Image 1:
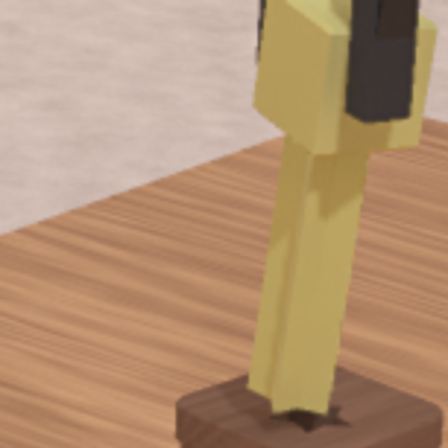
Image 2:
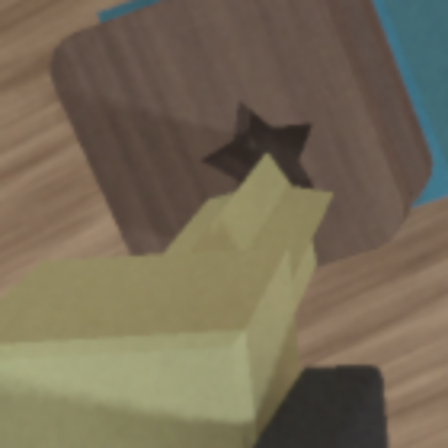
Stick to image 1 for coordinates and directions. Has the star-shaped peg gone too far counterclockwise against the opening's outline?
No
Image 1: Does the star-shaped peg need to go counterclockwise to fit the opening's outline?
Yes
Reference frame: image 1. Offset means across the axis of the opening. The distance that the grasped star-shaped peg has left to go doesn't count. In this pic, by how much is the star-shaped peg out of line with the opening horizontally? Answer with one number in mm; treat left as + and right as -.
+4 mm
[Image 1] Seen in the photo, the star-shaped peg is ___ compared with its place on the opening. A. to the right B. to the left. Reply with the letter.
B
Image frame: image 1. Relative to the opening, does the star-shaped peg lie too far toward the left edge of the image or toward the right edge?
It lies too far toward the left edge.
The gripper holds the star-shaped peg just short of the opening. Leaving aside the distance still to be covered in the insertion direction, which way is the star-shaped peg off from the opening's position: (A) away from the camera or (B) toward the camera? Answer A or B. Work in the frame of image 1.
B
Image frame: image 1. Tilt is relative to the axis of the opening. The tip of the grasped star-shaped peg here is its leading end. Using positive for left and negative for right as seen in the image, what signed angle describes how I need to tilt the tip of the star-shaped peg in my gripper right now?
-4.8°
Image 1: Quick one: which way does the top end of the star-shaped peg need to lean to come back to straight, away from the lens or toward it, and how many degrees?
Away from the lens, 5.0°
